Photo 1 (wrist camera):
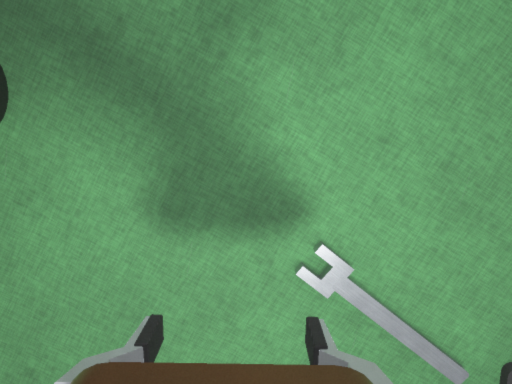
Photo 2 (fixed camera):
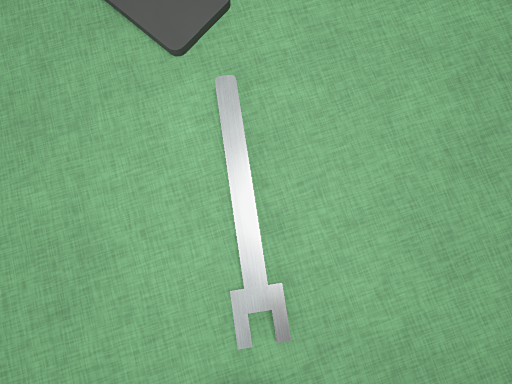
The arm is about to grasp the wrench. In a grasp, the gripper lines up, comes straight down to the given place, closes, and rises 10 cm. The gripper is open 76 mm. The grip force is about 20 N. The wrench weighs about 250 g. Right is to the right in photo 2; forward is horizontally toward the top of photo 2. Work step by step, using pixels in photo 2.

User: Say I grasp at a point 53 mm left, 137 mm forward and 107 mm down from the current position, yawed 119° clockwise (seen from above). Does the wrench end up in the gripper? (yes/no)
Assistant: Open fingertips: [191, 215] and [293, 184]
Their height above the table: 5 mm
Way in: clear.
The fingers overlap it by 5 mm from their tips.
Width at the pads: 17 mm
Once gripped, the pads press on it head-on.
Weight: about 250 g
Center of mass: [245, 213], 10 mm horizontally from the middle of where it's gripped
The pads can hold that.
Answer: yes
